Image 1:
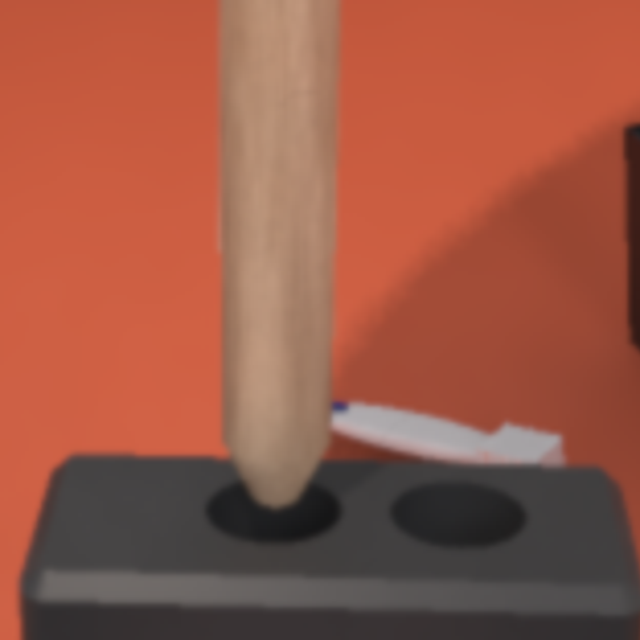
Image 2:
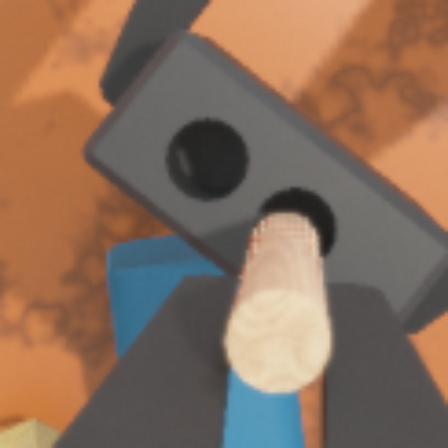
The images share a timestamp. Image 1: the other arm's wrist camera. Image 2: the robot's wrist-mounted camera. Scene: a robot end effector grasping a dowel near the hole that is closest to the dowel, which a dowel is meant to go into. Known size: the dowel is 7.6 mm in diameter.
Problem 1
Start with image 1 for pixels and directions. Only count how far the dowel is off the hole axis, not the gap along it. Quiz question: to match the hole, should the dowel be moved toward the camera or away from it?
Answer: Toward it

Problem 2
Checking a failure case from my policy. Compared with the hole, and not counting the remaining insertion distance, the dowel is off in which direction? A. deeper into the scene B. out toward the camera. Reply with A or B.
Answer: A
